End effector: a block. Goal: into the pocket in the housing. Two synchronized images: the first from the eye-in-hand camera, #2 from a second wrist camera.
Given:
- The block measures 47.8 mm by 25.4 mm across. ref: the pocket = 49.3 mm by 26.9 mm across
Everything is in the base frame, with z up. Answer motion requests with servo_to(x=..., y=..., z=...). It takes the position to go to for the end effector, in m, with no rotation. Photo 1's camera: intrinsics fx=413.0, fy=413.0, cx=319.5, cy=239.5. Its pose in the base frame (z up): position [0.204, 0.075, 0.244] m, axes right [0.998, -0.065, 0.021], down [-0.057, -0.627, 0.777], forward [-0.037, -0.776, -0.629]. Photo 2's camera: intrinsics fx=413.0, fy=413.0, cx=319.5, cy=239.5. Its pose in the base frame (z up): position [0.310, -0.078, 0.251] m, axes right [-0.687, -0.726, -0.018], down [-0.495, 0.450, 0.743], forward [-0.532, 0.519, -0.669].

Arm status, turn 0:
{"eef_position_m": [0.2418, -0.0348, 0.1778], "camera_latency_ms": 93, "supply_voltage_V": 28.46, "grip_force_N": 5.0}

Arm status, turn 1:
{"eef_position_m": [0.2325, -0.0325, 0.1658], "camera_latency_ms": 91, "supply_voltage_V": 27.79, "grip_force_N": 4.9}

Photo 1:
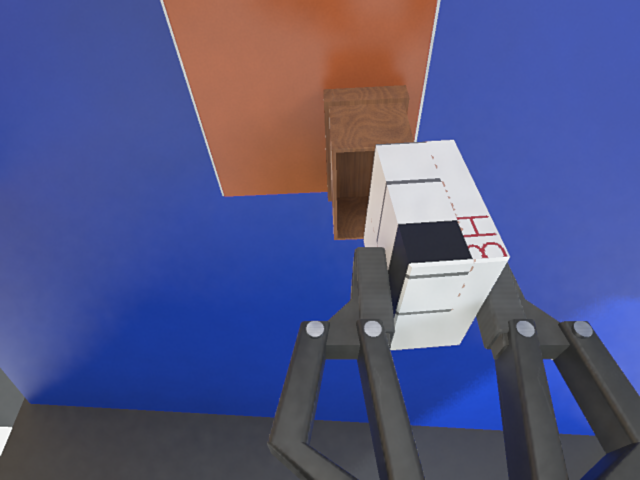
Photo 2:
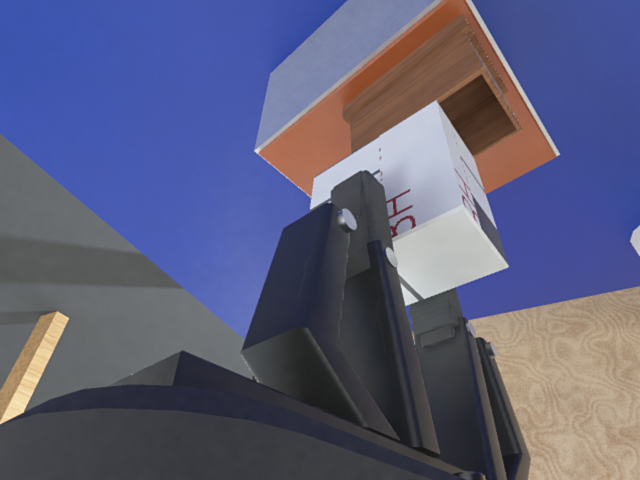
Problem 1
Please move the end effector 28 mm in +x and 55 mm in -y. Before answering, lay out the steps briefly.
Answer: Now at [0.2325, -0.0325, 0.1658]
Move by [0.0280, -0.0550, 0.0000]
x: 0.2325 + 0.0280 = 0.2605
y: -0.0325 - 0.0550 = -0.0875
z: 0.1658 + 0.0000 = 0.1658
=> servo_to(x=0.2605, y=-0.0875, z=0.1658)
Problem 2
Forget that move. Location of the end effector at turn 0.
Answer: [0.2418, -0.0348, 0.1778]
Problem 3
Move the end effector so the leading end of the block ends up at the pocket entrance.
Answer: servo_to(x=0.2218, y=-0.0453, z=0.1543)
